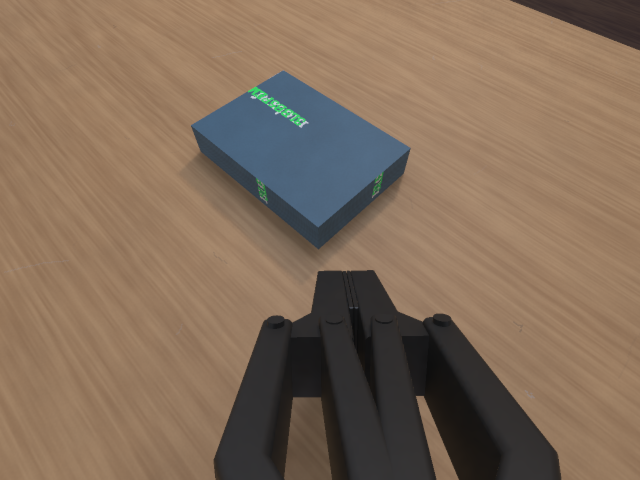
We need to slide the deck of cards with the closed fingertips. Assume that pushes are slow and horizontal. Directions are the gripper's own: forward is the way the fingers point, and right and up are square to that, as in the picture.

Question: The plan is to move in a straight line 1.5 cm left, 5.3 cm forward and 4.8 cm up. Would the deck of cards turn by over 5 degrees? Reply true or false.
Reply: false

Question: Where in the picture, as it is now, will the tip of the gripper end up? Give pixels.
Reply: (308, 156)

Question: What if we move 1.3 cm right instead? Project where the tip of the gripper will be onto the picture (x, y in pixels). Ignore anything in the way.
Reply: (381, 291)

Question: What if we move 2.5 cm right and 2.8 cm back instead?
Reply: (433, 328)
